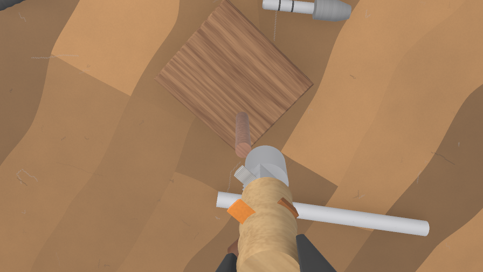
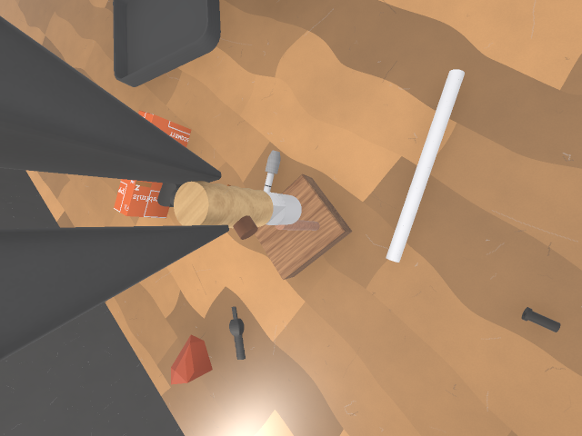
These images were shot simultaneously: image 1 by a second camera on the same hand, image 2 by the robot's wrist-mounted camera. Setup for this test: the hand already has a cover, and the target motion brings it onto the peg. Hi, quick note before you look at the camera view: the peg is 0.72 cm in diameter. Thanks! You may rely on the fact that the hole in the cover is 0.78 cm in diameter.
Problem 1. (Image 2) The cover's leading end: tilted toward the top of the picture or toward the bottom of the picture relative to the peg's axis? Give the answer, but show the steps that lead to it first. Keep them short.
Leading end at [288, 209]
50 mm back along its center line: [238, 207]
If it were straight, that would be at [237, 202]
The difference has a component of 4.8 px toward the bottom of the picture
At about 2.17 px/mm, that's 4.8 / 2.17 = 2.2 mm
Its rear end leans asin(2.2 / 50) = 3° that way, so its leading end points toward the top of the picture
Answer: Up

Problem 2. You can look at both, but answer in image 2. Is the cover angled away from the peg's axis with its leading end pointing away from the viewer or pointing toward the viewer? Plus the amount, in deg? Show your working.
If it were straight, the cover would be seen about 29° from end-on
It's seen about 27° from end-on
Its rear end leans 29 - 27 = 2° toward the viewer, so its leading end points away from the viewer
Answer: 2° away

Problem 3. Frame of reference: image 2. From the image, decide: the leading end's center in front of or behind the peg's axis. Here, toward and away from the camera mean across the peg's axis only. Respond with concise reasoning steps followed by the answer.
Image 2: leading end at [288, 209], peg at [279, 224]
Image 1: leading end at [265, 164], peg at [243, 150]
Let g be the gap along the axis, d the offset away from image 2's camera, and s the offset downward in image 2
s ≈ -9.3 mm
In image 2 it looks -4.9 mm out along the axis: 0.5 g + 0.86 d + 0.04 s = -4.9
In image 1 it looks 6.5 mm out along the axis: 0.33 g - 0.94 d + 0.02 s = 6.5
Solving: g = 2.0 mm, d = -6.4 mm
Answer: In front
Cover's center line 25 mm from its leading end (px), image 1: [266, 188]
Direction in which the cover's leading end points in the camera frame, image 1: [0.03, -0.32, 0.95]
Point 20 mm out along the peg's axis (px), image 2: [262, 223]
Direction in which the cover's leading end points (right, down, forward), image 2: [0.45, 0.00, 0.89]
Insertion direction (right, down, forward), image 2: [0.47, 0.04, 0.88]
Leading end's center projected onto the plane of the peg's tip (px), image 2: [290, 210]
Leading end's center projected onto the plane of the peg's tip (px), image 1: [264, 162]

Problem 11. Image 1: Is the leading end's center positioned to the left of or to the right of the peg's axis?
Right

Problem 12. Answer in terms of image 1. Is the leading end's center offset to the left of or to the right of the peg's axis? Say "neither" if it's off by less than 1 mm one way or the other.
Right
